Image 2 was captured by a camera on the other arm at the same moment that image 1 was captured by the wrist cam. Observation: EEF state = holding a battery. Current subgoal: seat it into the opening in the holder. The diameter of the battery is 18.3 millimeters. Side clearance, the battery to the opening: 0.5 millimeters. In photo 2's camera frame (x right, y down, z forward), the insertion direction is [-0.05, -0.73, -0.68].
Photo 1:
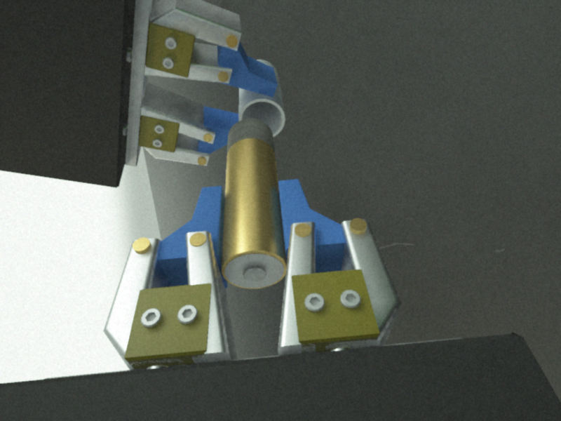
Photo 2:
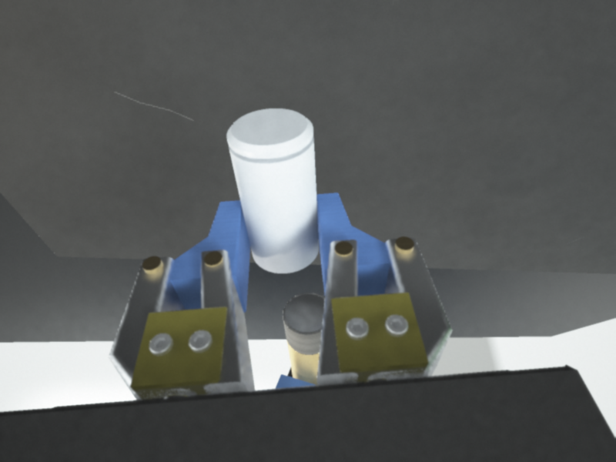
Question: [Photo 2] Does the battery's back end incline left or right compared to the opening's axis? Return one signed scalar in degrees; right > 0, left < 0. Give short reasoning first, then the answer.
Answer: Leading end at [307, 312]
50 mm back along its center line: [313, 378]
If it were straight, that would be at [313, 378]
The difference has a component of 0.0 px right
At about 2.24 px/mm, that's 0.0 / 2.24 = 0.0 mm
Its back end leans asin(0.0 / 50) = 0° that way
Final answer: 0

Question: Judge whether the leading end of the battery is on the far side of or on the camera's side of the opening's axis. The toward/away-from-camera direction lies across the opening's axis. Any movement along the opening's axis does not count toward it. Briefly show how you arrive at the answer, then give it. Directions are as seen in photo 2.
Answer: Photo 2: leading end at [307, 312], opening at [285, 248]
Photo 1: leading end at [250, 138], opening at [262, 120]
Let g be the gap along the axis, d the offset away from photo 2's camera, and s the offset to the right in photo 2
s ≈ 5.1 mm
In photo 2 it looks 23.9 mm out along the axis: 0.71 g - 0.71 d + 0.02 s = 23.9
In photo 1 it looks -5.1 mm across the axis (right is positive): 0.91 d + 0.41 s = -5.1
Solving: g = 25.6 mm, d = -7.9 mm
Final answer: Camera's side
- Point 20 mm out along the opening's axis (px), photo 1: [263, 145]
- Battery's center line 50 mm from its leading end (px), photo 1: [253, 231]
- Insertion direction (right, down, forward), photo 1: [-0.08, -0.71, 0.70]
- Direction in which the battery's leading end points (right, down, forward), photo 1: [-0.08, -0.71, 0.70]
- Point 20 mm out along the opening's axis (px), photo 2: [290, 286]
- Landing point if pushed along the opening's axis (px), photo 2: [303, 263]
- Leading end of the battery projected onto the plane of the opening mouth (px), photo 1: [249, 105]

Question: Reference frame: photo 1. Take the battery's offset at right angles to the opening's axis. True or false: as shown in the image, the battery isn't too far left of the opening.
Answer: False
